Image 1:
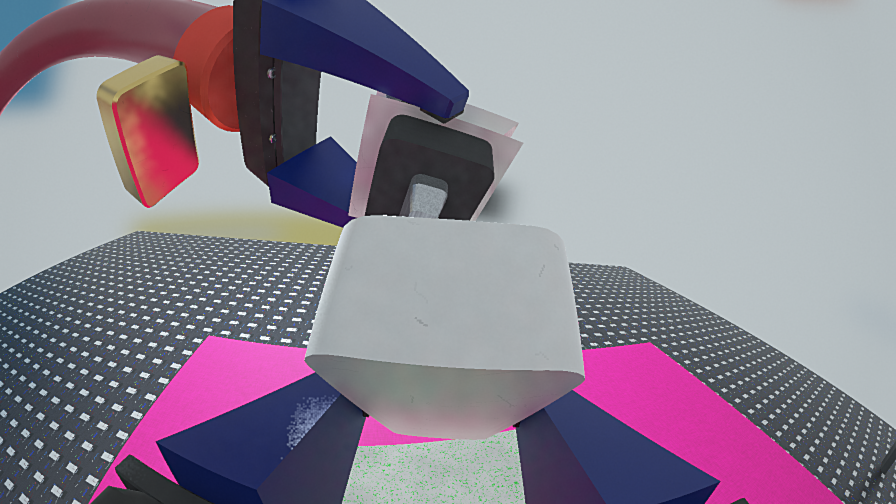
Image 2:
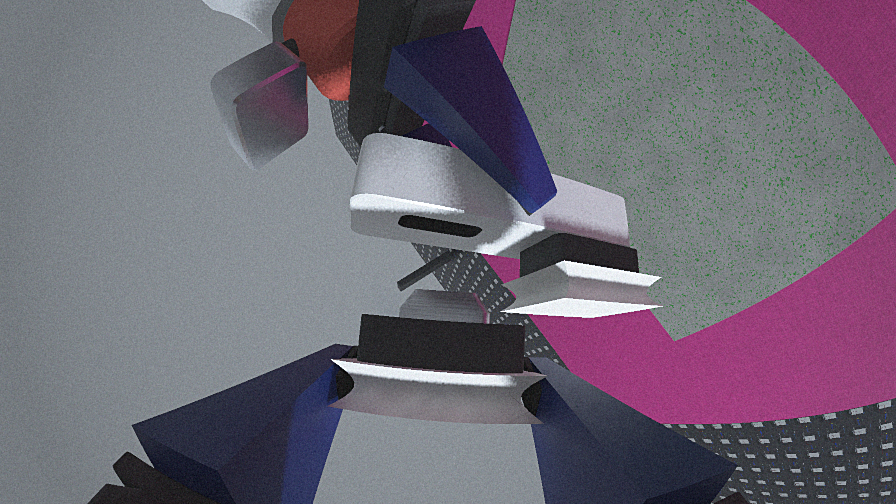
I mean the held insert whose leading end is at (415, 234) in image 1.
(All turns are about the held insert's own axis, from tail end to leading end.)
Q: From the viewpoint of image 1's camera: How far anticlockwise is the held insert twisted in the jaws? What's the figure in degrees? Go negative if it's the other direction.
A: -1.7
